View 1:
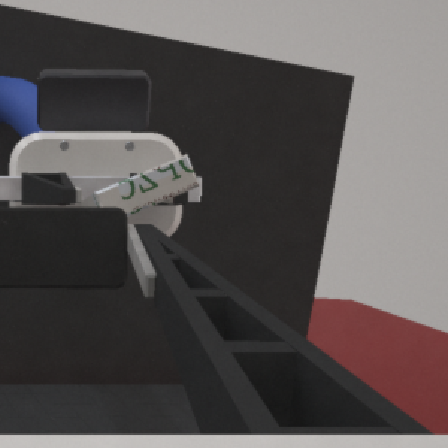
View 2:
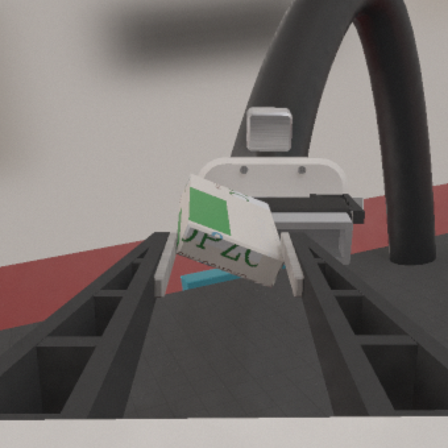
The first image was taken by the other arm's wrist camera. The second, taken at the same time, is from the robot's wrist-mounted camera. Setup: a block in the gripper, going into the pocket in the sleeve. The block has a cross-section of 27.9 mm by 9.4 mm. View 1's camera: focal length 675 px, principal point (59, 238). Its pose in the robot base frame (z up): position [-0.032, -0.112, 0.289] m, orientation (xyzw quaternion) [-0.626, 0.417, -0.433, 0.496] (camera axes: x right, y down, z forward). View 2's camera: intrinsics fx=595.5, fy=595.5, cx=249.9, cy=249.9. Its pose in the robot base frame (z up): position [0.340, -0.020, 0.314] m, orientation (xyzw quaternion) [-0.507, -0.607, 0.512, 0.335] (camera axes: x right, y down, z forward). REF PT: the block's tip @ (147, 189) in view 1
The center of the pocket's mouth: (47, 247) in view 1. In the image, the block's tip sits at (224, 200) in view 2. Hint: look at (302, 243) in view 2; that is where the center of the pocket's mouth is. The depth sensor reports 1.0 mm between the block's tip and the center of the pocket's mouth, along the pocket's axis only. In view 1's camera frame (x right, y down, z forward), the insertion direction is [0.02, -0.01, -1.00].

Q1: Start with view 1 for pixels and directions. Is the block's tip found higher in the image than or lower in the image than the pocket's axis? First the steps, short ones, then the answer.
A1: Tip at (147, 189), pocket at (47, 247)
Gap along the axis ≈ 1.0 mm
Pushed straight in, it lands at (148, 188)
Its miss has a component of 58.9 px up in the image
Scale that way ≈ 3.69 px/mm
Offset = 58.9 / 3.69 = 16.0 mm
Answer: higher

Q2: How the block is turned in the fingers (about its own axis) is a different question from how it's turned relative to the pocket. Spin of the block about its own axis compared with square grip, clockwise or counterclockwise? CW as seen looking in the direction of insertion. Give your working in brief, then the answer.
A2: Across its tip, its midline runs from (142, 175) to (153, 202)
Square in the fingers, that would run from (147, 174) to (147, 203)
So it's rolled about 23° clockwise
Answer: clockwise

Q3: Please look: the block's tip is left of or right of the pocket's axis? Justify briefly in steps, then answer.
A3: Tip at (147, 189), pocket at (47, 247)
Gap along the axis ≈ 1.0 mm
Pushed straight in, it lands at (148, 188)
Its miss has a component of 100.5 px right
Scale that way ≈ 3.68 px/mm
Offset = 100.5 / 3.68 = 27.3 mm
Answer: right

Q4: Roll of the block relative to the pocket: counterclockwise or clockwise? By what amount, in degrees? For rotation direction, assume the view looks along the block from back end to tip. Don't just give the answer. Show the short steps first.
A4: Across its tip, its midline runs from (142, 175) to (153, 202)
Matched to the pocket, that would run from (147, 174) to (147, 203)
So it's rolled about 23° clockwise
Answer: 23° clockwise

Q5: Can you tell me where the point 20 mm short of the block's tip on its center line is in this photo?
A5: (134, 194)

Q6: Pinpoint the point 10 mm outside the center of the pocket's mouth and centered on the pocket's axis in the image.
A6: (47, 247)

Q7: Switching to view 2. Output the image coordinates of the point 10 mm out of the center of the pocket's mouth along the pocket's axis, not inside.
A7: (305, 255)

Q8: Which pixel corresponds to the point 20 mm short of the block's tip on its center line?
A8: (226, 221)

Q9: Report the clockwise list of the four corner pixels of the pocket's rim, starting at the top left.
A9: (260, 229), (345, 229), (342, 258), (259, 258)

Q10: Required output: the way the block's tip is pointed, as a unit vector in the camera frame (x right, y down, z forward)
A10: [-0.08, -0.39, 0.92]

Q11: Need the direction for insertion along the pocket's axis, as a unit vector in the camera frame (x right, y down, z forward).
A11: [-0.03, -0.39, 0.92]

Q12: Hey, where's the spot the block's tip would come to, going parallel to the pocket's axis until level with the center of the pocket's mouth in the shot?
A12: (224, 199)

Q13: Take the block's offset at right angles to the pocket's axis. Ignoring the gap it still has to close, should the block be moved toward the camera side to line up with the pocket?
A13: No

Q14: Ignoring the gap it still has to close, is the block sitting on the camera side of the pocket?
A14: Yes
